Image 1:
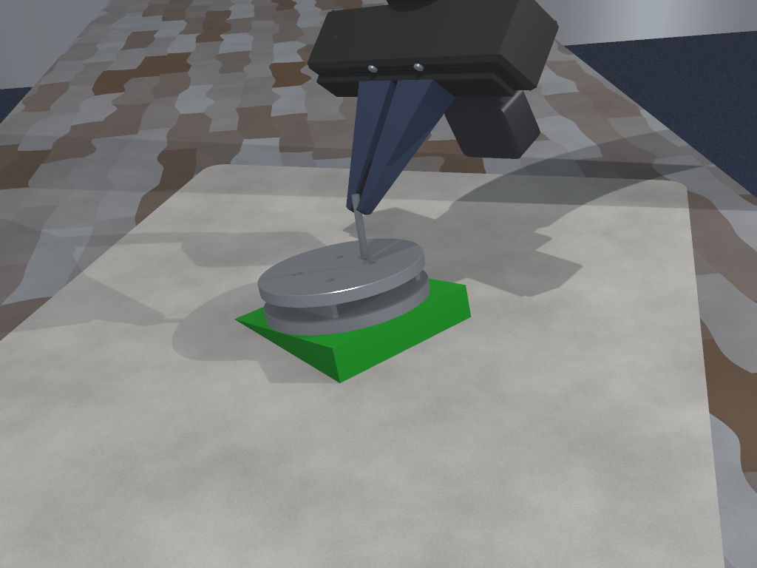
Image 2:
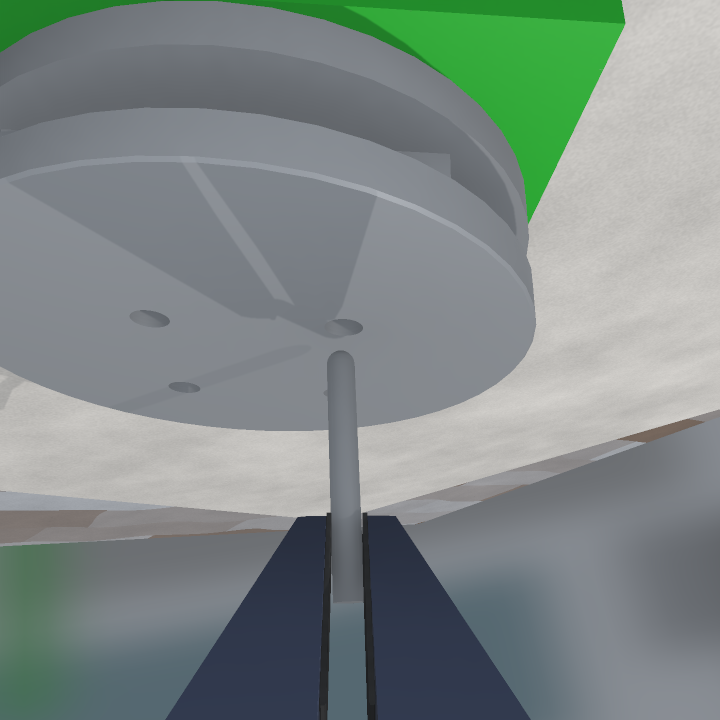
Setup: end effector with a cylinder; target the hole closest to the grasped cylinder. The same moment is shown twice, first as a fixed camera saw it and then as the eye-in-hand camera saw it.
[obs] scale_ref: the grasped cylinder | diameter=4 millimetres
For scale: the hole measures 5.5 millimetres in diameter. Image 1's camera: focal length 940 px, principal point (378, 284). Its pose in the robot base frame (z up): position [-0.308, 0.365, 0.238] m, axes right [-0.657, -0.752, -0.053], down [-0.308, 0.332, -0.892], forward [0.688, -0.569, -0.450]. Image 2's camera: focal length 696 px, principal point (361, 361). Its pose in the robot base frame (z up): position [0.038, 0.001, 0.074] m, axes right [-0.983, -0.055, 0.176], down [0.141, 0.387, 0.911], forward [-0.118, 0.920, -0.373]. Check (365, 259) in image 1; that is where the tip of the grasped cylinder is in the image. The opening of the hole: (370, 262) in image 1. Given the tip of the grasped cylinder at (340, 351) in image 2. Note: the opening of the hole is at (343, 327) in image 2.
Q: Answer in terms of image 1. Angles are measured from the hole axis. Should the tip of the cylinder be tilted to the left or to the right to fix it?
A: The tip should be tilted to the right.
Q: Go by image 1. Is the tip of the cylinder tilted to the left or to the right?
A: The tip is tilted to the left.
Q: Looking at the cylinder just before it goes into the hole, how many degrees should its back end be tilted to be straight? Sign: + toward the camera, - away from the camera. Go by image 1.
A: -3°
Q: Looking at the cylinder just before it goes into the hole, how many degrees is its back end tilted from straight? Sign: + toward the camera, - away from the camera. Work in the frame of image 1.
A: +3°
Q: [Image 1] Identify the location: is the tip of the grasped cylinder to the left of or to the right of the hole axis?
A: left
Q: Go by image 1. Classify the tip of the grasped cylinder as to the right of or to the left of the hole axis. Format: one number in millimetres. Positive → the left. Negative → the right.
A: 2.4
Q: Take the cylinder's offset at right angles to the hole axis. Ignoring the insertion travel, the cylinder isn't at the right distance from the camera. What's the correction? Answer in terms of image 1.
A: Move it farther from the camera.
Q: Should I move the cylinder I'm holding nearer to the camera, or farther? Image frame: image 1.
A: I should move it farther.
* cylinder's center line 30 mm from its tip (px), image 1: (356, 203)
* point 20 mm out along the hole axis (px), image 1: (363, 225)
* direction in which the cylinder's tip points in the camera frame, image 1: [0.14, 0.93, 0.35]
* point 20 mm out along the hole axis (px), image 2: (338, 464)
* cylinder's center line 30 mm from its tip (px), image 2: (347, 566)
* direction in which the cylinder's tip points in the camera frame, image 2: [-0.04, -0.92, 0.39]
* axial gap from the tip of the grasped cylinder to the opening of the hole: 2.6 mm
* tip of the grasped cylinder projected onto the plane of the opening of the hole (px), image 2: (340, 335)
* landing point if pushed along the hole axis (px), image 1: (366, 264)
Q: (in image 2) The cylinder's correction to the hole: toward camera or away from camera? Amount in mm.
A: Toward camera, 2.8 mm.
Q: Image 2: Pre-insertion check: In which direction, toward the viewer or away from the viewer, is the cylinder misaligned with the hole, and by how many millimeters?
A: Away from the viewer, 2.8 mm
